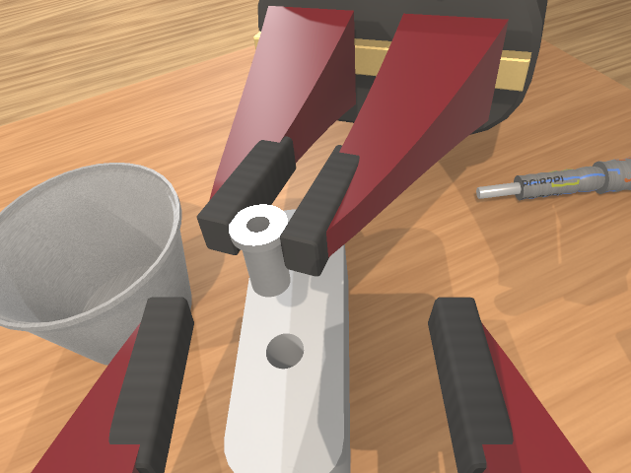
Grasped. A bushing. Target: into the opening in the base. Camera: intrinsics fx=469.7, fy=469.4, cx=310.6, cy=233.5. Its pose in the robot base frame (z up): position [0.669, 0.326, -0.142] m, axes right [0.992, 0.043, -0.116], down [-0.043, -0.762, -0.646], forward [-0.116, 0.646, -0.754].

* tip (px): (271, 281)
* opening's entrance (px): (284, 350)
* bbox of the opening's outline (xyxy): [266, 333, 303, 368]
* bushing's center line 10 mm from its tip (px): (264, 251)
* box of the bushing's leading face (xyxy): [251, 266, 290, 296]
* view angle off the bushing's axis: 41°
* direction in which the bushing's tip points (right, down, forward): [0.09, 0.71, 0.70]
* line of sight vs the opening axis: 28°
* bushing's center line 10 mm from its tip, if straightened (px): (262, 254)
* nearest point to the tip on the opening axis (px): (267, 298)
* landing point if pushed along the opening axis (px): (287, 334)
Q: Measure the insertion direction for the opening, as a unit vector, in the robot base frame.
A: [0.00, 0.00, -1.00]
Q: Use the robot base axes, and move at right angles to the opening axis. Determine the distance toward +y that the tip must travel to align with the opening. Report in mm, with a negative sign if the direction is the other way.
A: -4.6
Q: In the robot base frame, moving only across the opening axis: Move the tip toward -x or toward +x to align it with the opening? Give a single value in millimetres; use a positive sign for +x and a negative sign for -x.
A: -0.5
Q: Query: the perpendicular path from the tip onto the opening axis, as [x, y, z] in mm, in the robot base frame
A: [-0.5, -4.6, 0.0]
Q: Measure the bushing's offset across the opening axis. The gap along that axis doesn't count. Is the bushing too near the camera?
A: No
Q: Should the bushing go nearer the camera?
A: Yes
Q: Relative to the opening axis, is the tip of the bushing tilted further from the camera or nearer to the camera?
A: nearer
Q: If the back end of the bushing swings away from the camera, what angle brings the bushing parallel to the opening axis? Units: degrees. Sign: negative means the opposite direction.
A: -4
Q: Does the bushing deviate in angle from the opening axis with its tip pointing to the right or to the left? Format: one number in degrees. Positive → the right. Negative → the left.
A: -3
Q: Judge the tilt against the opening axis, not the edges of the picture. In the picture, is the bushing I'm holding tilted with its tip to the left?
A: Yes
